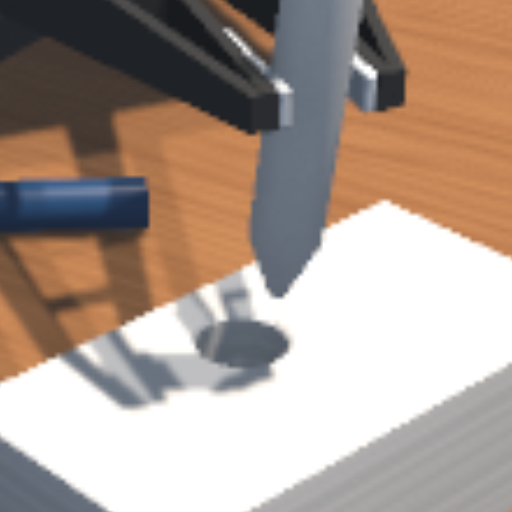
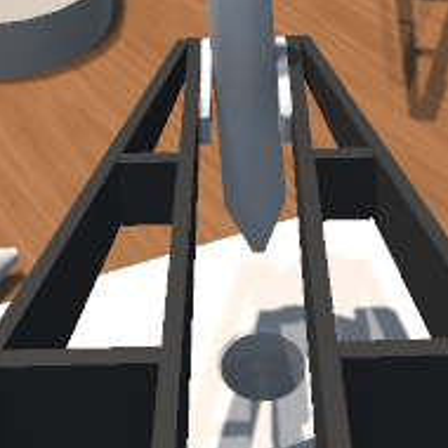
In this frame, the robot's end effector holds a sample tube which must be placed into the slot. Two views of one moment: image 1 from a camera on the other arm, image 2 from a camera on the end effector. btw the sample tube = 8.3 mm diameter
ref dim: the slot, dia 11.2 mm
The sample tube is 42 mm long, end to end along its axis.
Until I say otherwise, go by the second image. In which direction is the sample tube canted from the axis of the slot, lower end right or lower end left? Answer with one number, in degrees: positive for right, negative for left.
+3
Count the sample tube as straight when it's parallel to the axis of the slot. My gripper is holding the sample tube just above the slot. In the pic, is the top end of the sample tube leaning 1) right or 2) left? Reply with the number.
2
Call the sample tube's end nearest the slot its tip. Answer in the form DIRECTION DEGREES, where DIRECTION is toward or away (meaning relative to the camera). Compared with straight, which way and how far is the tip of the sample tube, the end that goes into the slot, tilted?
toward 5
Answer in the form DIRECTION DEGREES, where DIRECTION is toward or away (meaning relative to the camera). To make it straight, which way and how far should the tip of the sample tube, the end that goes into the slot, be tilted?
away 5
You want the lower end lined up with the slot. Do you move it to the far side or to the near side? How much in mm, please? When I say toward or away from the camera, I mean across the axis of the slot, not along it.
near side, 8.4 mm
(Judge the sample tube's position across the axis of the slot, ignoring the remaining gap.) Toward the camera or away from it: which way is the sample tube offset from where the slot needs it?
Away
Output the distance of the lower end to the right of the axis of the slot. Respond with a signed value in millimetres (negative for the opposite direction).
-0.4
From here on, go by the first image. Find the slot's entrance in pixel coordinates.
(242,340)
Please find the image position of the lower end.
(276,292)
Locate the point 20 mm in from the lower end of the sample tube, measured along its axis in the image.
(300,138)
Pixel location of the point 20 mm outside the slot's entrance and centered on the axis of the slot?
(247,192)
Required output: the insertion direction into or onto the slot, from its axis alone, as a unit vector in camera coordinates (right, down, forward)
[0.04, 0.82, 0.57]
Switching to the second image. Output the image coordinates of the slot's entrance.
(263,362)
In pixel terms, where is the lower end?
(258,248)
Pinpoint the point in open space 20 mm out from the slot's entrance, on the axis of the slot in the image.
(261,240)
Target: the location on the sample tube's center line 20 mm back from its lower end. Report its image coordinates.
(248,116)
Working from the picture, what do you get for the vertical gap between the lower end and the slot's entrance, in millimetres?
11.3 mm
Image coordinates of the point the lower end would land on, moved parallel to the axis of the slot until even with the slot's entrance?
(259,313)
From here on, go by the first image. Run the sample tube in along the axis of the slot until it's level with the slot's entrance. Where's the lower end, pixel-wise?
(273,375)
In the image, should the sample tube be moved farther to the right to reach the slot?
No
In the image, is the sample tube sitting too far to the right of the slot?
Yes
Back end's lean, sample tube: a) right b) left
a
